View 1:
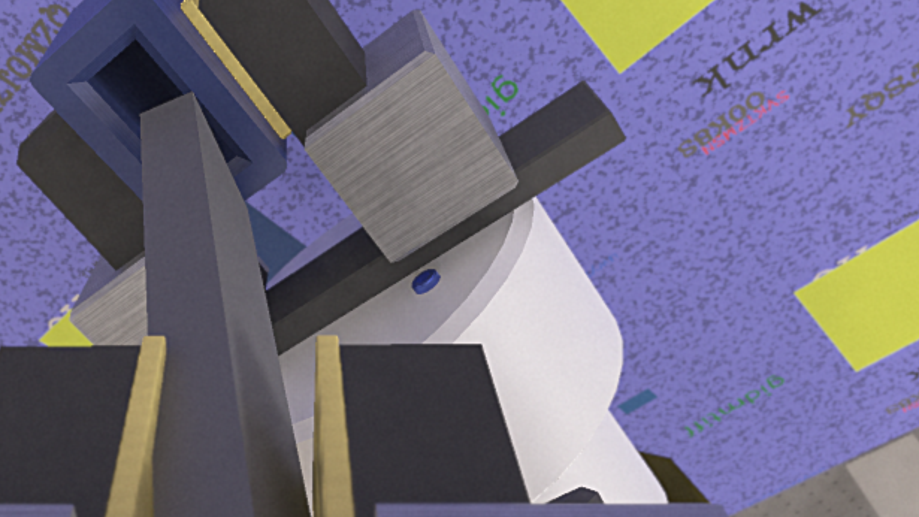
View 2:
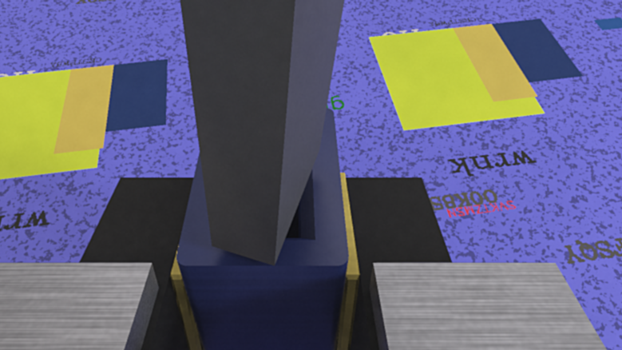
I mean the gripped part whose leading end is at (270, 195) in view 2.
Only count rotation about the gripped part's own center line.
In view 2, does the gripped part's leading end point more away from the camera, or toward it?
Away
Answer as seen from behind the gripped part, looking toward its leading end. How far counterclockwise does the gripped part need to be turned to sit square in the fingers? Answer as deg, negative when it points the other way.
-20
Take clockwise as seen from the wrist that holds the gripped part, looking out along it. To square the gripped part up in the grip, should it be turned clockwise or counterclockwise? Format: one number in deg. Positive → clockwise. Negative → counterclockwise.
+20
